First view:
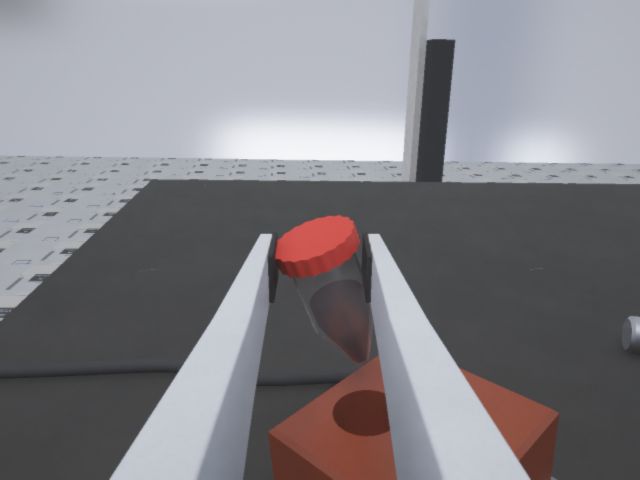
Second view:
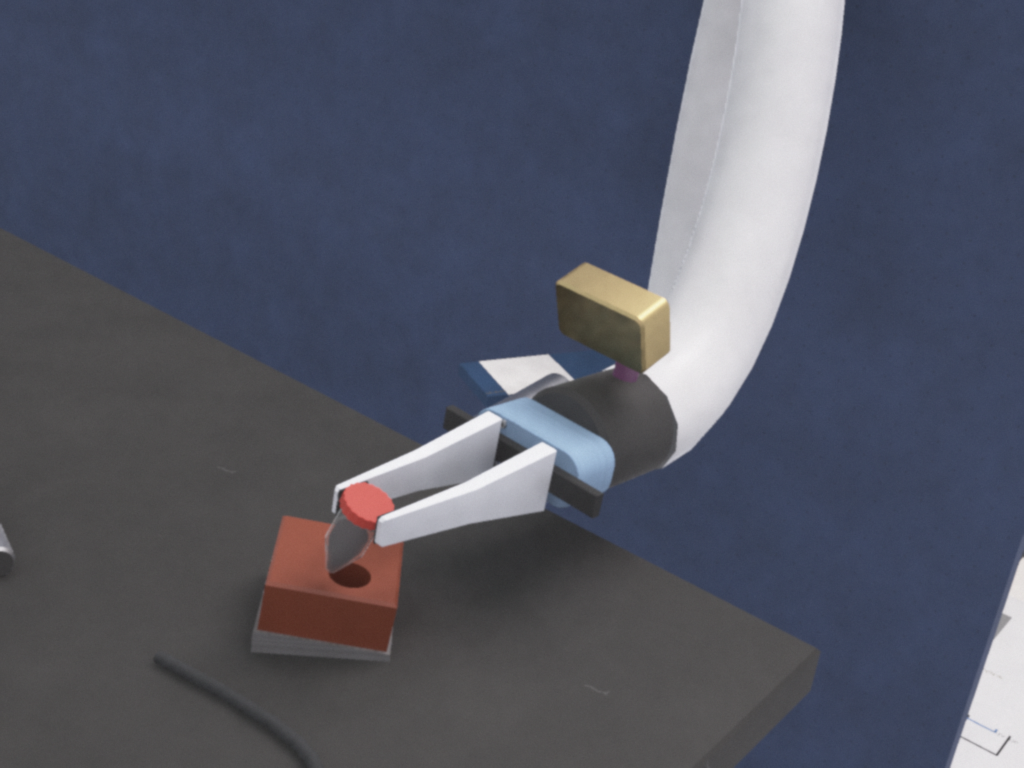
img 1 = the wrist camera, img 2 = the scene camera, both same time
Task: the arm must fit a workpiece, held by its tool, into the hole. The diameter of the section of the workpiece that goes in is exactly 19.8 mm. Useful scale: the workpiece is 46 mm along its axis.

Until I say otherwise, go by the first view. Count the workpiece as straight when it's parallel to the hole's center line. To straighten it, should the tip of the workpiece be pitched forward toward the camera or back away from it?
The tip should be pitched forward toward the camera.
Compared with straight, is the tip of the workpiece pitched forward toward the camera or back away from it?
The tip is pitched back away from the camera.
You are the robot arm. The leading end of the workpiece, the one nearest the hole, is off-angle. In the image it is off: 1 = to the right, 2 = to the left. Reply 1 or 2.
1
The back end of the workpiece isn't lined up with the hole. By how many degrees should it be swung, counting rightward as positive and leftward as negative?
+15°
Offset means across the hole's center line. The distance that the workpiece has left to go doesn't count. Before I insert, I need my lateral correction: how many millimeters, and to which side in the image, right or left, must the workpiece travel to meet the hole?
1.0 mm, right
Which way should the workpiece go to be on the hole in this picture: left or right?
right
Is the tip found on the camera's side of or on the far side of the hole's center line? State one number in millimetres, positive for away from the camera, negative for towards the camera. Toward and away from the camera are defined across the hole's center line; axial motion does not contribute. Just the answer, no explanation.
+14.2
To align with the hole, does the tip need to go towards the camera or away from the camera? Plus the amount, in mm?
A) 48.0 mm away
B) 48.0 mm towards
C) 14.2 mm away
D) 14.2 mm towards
D
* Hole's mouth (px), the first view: (366, 411)
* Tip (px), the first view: (361, 360)
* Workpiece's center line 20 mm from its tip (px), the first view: (341, 310)
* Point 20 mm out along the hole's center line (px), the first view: (364, 356)
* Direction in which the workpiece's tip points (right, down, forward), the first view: [0.33, 0.84, 0.42]
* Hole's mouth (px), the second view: (349, 574)
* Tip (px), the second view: (330, 569)
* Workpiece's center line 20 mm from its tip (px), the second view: (346, 540)
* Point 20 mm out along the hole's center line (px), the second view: (357, 540)
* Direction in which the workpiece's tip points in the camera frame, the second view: [-0.45, 0.73, 0.51]
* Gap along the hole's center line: 8.7 mm
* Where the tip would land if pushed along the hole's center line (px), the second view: (327, 584)
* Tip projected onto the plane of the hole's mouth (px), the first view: (362, 382)
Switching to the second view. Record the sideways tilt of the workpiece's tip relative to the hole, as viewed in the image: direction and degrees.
Left, 14°
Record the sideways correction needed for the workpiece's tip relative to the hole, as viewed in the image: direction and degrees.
Right, 14°
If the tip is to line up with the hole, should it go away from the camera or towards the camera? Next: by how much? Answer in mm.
10.6 mm away
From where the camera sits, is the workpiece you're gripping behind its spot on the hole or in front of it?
In front
